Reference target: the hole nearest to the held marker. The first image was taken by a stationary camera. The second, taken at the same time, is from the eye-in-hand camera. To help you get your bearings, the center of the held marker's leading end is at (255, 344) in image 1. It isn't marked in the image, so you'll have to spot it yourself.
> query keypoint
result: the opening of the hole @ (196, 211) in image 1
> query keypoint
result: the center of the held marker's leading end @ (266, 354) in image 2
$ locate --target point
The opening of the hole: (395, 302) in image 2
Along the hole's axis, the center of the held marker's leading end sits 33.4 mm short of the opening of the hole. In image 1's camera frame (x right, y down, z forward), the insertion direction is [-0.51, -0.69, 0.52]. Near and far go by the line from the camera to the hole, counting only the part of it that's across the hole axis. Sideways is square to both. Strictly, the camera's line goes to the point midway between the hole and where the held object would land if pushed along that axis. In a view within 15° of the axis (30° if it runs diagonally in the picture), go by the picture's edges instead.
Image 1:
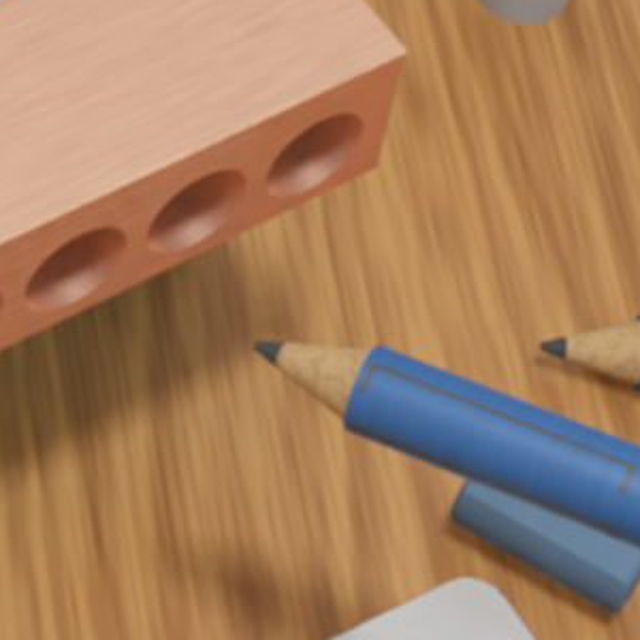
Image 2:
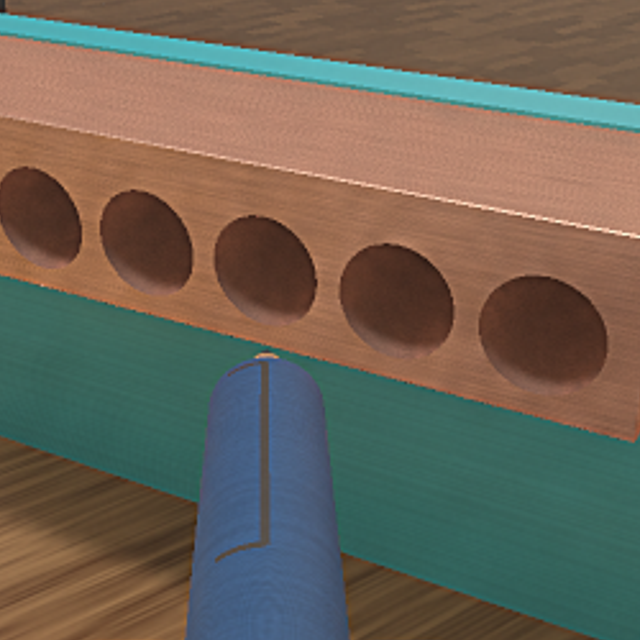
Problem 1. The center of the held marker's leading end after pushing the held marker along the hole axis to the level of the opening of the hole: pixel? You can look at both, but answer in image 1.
(160, 221)
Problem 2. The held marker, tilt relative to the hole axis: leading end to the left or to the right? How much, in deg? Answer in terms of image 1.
30.0° left
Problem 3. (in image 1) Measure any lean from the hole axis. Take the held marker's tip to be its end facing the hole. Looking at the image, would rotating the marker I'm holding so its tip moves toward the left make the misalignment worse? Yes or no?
Yes
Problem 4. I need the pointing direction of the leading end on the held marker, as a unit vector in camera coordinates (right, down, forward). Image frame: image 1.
[-0.87, -0.33, 0.38]
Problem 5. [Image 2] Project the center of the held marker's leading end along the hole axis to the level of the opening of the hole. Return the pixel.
(352, 279)
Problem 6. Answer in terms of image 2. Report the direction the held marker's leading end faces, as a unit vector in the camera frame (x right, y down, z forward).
[-0.01, -0.39, 0.92]
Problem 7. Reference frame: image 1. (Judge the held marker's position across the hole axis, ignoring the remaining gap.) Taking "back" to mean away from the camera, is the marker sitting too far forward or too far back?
too far forward
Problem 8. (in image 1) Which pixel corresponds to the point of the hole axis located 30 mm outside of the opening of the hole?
(282, 321)
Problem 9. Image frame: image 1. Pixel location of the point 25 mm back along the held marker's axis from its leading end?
(374, 392)
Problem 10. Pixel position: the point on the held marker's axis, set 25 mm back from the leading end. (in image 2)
(266, 417)
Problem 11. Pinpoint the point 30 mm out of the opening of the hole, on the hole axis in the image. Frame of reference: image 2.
(322, 372)
